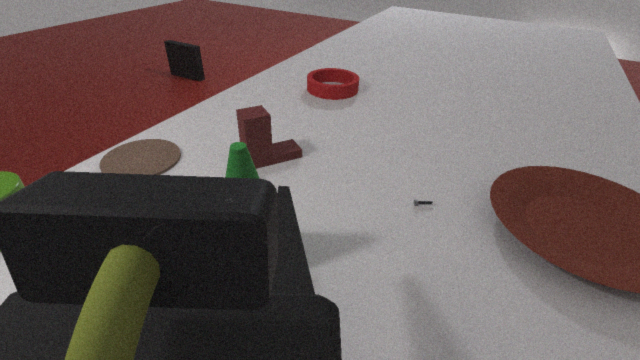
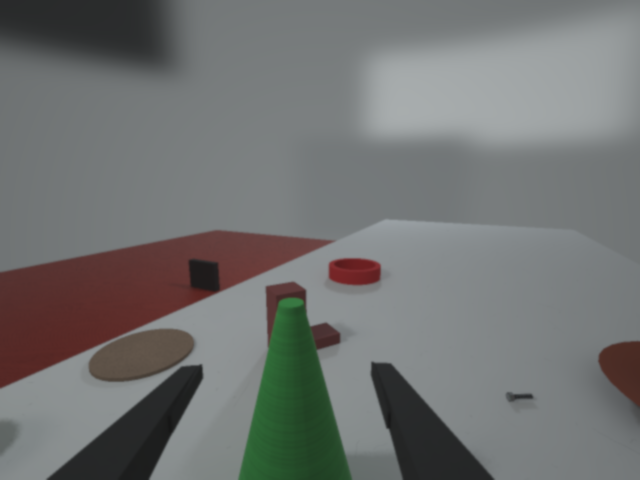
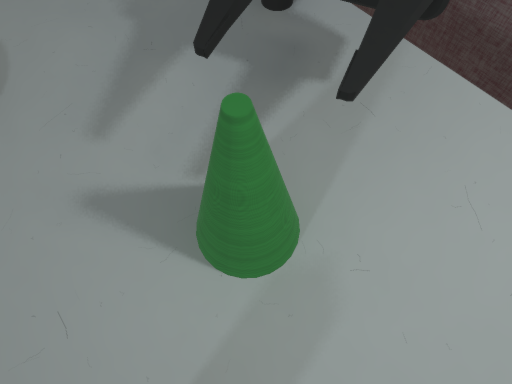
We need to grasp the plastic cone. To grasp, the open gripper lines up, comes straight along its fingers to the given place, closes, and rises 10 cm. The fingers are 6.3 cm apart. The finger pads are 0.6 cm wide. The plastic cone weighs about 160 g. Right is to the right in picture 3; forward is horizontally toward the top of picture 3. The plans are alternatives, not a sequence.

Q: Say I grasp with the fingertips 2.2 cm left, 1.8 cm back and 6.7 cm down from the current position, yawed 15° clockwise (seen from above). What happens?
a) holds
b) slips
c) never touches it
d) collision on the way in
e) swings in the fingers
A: d

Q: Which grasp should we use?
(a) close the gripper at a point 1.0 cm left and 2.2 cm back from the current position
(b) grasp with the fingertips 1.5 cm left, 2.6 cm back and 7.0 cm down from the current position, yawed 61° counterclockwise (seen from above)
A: (b)

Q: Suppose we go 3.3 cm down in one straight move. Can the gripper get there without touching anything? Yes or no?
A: Yes
